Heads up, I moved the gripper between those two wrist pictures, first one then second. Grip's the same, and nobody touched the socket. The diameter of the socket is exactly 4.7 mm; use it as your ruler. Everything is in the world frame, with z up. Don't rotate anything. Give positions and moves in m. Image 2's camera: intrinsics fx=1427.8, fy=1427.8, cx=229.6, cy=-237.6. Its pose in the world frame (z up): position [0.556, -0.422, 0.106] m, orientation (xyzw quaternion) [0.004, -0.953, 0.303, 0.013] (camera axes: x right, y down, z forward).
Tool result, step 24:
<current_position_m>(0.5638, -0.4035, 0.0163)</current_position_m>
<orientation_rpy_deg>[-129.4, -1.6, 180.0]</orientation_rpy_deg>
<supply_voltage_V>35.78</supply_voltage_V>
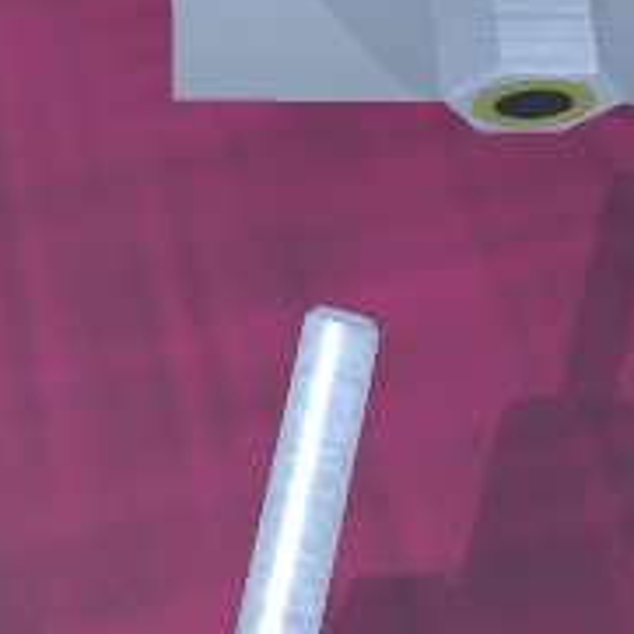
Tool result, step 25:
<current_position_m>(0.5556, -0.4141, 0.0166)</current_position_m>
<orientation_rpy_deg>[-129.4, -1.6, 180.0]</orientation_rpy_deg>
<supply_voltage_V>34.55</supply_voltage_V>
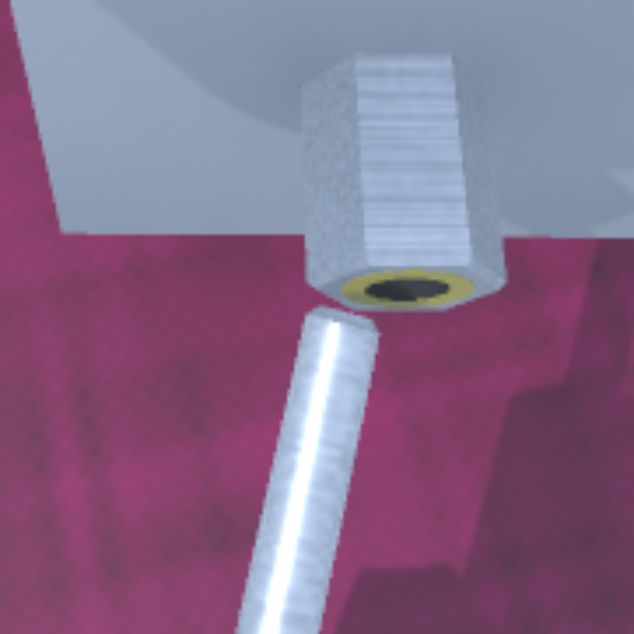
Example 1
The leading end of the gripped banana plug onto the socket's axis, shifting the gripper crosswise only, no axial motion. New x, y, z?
(0.5520, -0.4141, 0.0151)
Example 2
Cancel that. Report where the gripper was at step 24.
(0.5638, -0.4035, 0.0163)
